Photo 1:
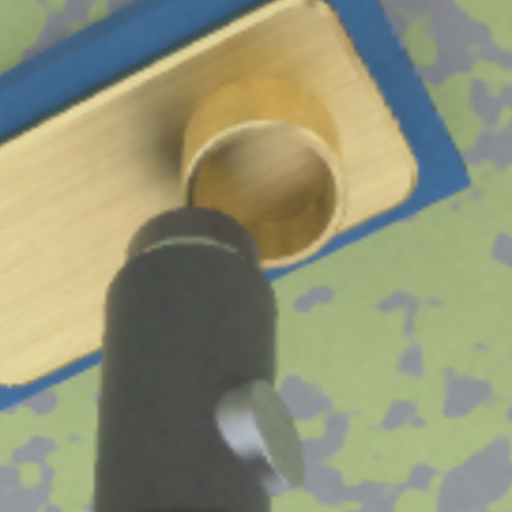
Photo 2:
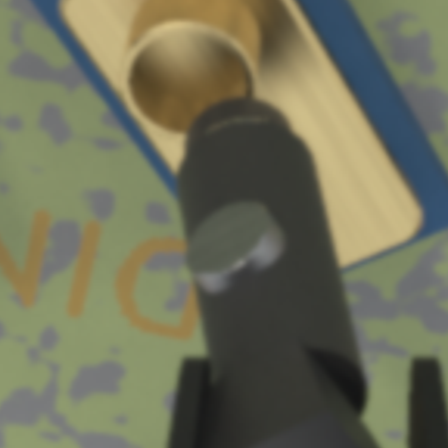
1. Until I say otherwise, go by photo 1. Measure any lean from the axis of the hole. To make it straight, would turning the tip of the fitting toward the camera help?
No

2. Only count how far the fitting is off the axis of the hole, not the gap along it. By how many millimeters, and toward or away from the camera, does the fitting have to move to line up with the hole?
6 mm toward the camera.

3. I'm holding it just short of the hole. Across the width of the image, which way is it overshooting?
To the left.

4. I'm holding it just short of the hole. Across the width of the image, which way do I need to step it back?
To the right.
